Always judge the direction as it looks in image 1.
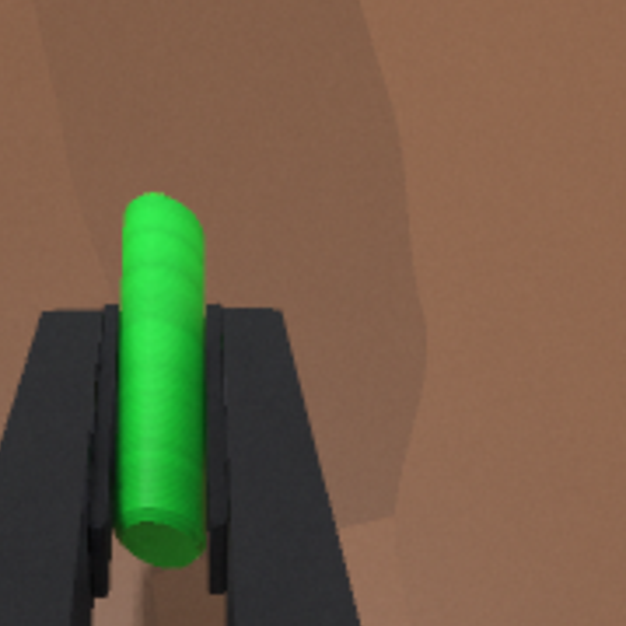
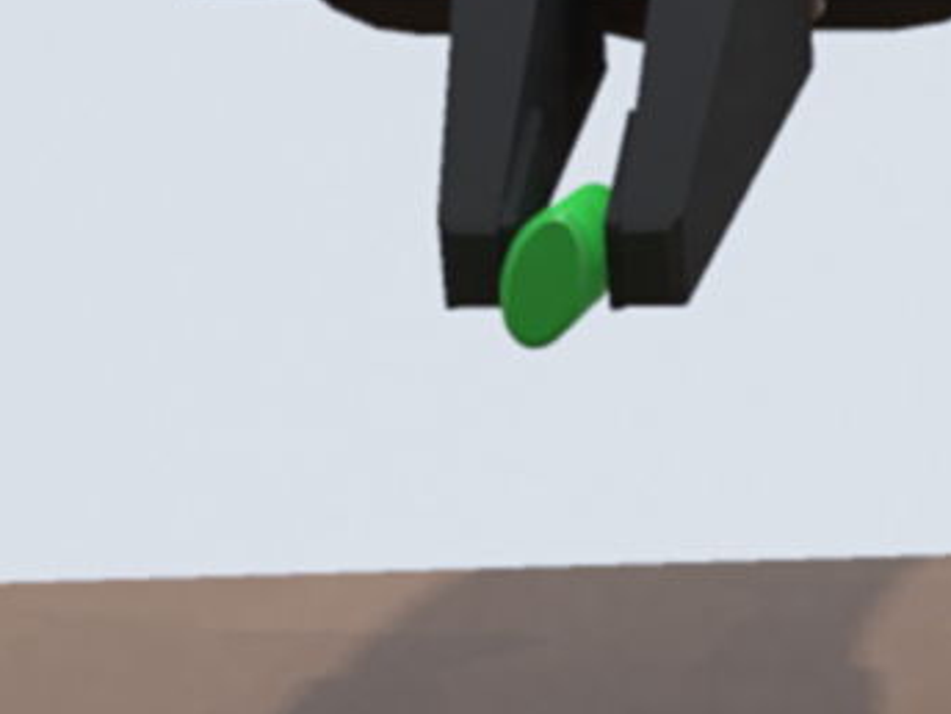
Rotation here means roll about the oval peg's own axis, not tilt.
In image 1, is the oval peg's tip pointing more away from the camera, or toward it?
Away
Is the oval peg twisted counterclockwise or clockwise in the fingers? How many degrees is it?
Counterclockwise, 16 degrees
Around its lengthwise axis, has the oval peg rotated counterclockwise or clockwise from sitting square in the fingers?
Counterclockwise
